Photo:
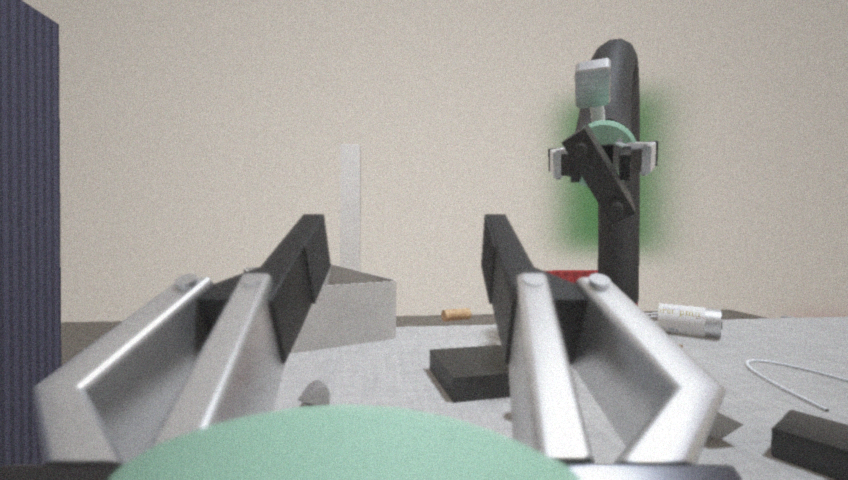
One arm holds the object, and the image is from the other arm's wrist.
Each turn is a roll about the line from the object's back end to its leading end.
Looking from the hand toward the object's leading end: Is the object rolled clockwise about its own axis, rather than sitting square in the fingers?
Yes
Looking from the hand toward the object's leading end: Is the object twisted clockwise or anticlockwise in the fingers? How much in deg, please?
29 degrees clockwise
